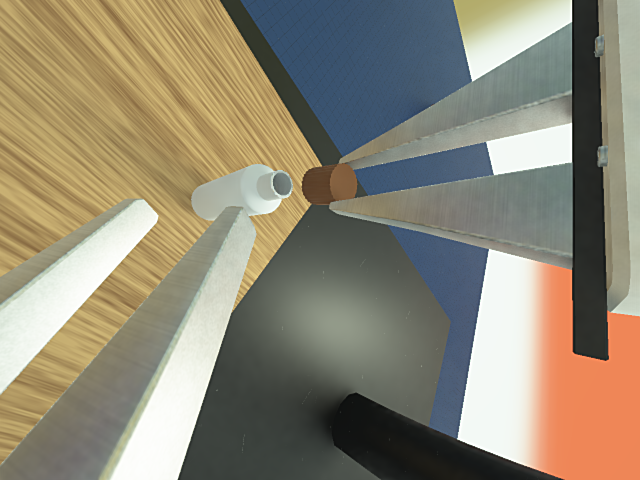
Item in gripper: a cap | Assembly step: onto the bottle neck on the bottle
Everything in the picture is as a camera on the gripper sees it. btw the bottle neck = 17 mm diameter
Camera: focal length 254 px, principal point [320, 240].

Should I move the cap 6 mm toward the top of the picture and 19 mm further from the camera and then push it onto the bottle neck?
No. That move goes the wrong way. Tilt the cap's back end 5° toward the top of the picture and 4° further from the camera, pivoting on its leading end. Move the cap 6 mm toward the top of the picture and 19 mm nearer to the camera. Then push it straight on.

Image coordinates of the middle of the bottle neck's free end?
[282, 184]

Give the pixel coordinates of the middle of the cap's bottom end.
[315, 186]

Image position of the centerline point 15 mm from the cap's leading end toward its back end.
[332, 185]

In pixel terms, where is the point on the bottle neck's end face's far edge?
[292, 181]

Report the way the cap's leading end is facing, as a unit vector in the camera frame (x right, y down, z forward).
[-0.68, -0.10, 0.73]

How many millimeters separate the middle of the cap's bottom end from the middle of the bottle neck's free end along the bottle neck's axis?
8 mm

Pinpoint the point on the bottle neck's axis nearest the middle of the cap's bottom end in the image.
[290, 181]

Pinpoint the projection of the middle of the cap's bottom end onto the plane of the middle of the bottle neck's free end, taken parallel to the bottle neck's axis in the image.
[307, 188]
